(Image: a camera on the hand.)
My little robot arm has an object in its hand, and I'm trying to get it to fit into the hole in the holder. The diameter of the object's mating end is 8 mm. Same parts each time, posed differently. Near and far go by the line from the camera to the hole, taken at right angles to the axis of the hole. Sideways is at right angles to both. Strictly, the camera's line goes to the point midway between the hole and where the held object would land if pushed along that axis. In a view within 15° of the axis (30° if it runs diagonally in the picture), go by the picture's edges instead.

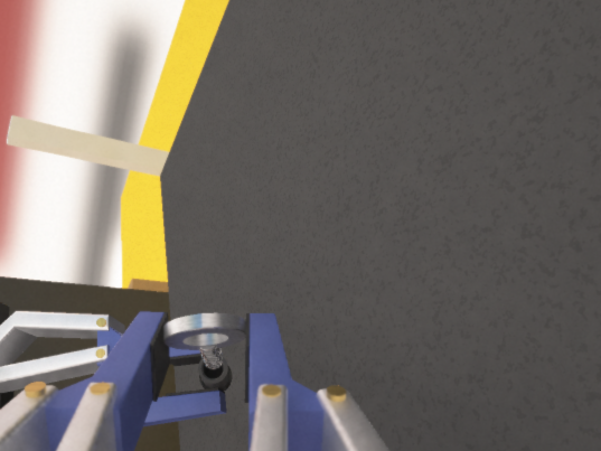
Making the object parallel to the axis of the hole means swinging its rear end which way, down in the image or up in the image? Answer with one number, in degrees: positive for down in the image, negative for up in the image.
2

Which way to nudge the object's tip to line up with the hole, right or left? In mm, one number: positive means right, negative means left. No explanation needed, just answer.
-0.6

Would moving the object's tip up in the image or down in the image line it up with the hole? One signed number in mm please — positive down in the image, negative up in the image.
1.9

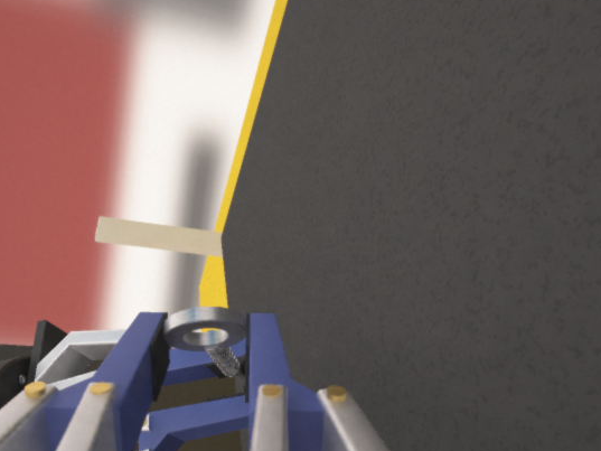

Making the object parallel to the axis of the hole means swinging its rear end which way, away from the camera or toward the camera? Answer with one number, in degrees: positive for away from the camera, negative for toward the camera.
3

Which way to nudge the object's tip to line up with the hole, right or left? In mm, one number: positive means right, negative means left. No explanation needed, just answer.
7.9

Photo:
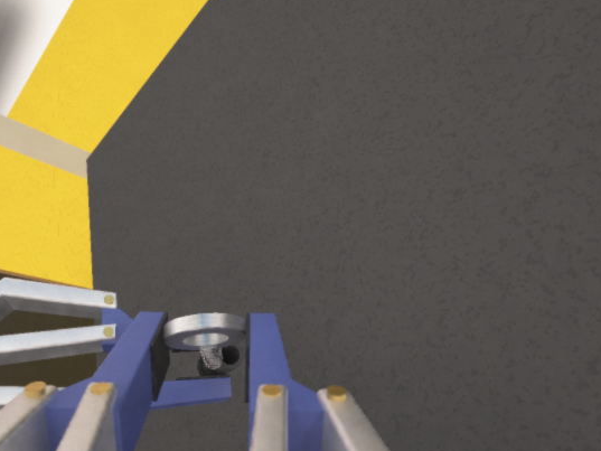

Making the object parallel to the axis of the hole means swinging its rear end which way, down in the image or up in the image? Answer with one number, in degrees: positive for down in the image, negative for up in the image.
0

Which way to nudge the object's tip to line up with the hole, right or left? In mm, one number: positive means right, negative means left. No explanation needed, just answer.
10.4

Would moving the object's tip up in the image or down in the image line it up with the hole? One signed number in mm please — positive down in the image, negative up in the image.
-4.9

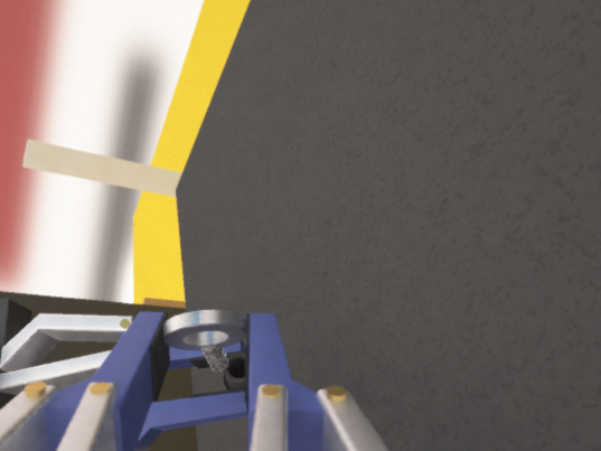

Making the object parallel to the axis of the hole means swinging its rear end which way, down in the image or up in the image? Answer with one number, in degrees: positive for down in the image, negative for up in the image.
2

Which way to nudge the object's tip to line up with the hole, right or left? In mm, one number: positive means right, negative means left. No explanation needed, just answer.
8.1

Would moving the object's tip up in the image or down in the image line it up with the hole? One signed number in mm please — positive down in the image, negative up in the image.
0.3

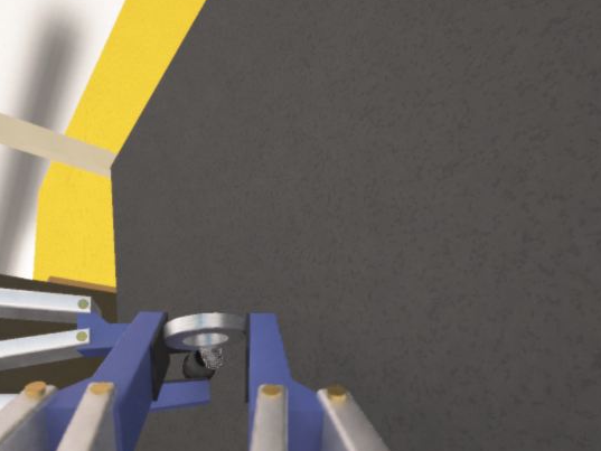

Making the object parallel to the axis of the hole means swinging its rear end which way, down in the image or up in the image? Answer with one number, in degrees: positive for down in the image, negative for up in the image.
1

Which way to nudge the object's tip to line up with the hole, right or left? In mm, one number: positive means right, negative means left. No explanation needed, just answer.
-3.0

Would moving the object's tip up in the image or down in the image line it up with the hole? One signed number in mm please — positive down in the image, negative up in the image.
-2.3

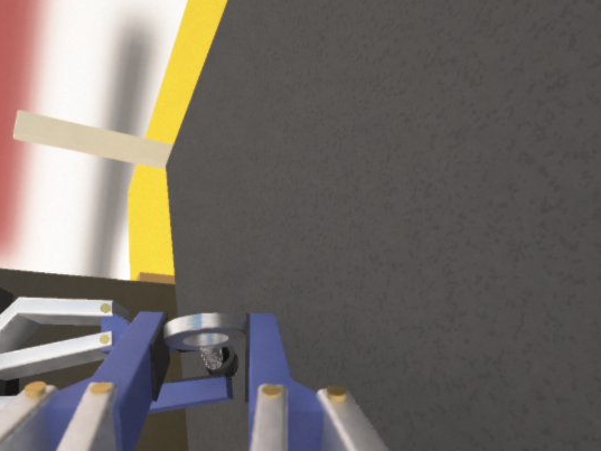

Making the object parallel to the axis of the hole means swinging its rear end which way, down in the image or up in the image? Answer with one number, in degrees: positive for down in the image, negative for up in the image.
3

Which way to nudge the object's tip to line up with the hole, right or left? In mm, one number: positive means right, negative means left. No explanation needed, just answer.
2.1

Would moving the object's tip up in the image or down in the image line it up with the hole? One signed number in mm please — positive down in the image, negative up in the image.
-3.3

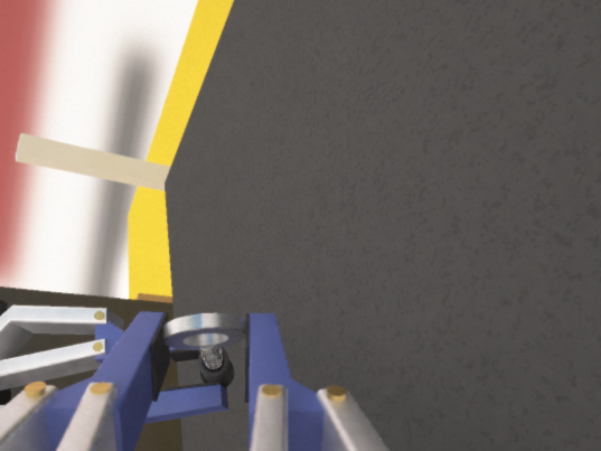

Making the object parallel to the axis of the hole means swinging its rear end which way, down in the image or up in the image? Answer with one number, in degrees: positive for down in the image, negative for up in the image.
0

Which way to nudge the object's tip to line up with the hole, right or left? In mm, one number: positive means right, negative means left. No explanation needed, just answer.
0.0

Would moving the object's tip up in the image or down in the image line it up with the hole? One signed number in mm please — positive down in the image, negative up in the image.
0.0

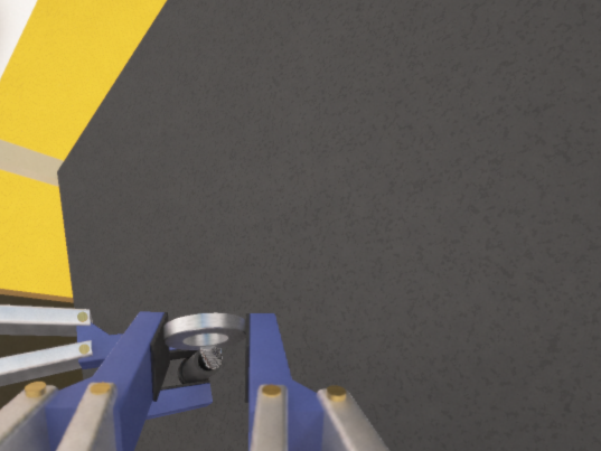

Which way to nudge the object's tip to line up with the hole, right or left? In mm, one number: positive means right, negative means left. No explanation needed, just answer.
1.7

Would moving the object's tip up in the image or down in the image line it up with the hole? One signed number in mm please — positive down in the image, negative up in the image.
-3.1
